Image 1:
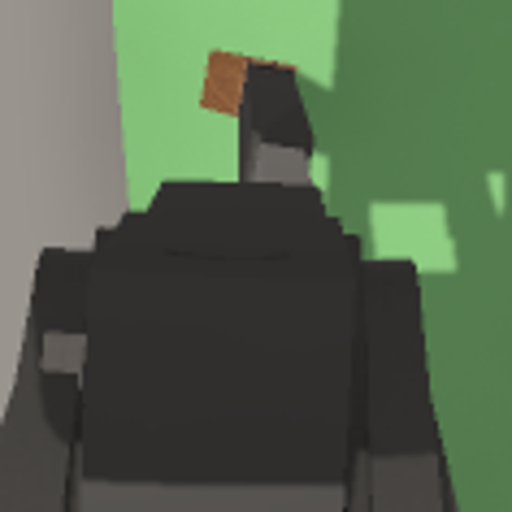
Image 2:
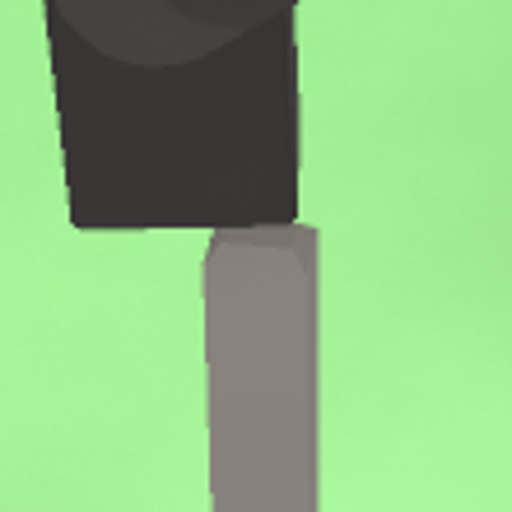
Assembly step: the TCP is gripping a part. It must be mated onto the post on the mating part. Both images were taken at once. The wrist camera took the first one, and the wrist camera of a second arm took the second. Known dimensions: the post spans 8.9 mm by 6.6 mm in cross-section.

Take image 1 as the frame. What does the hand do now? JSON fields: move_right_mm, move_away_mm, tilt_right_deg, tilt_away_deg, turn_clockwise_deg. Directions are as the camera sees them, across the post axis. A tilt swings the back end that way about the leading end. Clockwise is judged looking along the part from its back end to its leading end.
{"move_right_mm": 5.3, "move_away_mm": 6.0, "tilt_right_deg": 1, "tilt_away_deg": 2, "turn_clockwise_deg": 8}
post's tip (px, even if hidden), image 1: (293, 292)
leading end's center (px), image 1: (237, 268)
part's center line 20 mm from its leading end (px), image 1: (230, 320)
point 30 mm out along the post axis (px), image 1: (306, 386)
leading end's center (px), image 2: (188, 170)
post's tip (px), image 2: (260, 232)
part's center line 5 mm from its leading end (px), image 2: (184, 120)
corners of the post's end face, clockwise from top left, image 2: (229, 216), (299, 222), (292, 249), (221, 242)
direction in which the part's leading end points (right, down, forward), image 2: [0.01, 0.78, 0.63]
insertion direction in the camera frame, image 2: [-0.03, 0.80, 0.60]
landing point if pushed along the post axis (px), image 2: (193, 274)
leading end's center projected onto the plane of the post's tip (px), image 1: (237, 242)
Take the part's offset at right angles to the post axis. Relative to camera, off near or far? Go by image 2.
Near
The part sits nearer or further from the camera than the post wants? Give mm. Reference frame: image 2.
Nearer, 6 mm.
